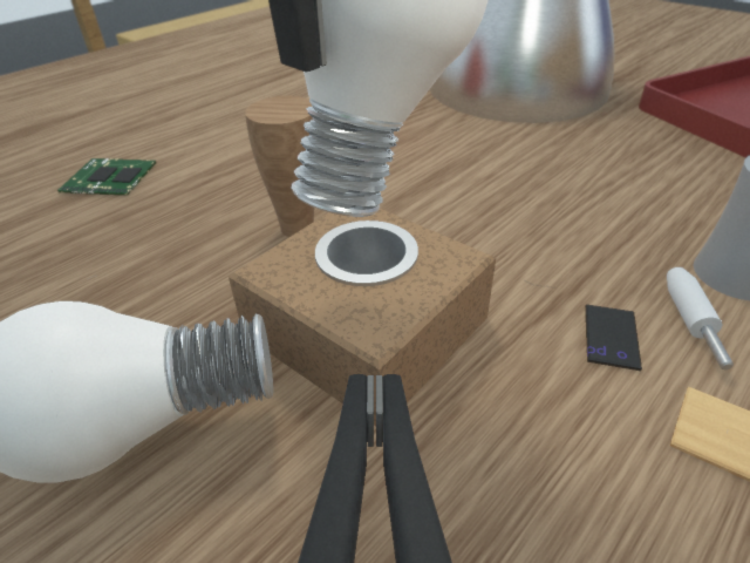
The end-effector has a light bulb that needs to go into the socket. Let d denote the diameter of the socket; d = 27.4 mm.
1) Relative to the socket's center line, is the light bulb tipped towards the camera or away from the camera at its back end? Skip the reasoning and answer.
away

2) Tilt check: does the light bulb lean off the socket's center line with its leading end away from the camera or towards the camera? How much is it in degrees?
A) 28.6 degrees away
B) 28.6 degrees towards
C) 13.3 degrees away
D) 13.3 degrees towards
D

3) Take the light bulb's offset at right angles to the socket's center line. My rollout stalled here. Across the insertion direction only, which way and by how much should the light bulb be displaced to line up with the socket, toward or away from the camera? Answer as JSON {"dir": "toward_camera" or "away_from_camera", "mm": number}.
{"dir": "away_from_camera", "mm": 17.7}

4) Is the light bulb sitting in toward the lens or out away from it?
in
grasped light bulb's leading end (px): (335, 200)
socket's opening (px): (366, 249)
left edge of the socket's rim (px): (326, 251)
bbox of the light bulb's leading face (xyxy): [294, 184, 375, 216]
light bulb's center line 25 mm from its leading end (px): (356, 111)
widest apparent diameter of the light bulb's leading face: 84 px
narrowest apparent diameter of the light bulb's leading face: 26 px
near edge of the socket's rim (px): (368, 274)
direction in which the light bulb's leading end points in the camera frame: [-0.25, 0.87, 0.42]
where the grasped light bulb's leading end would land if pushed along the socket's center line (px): (342, 284)
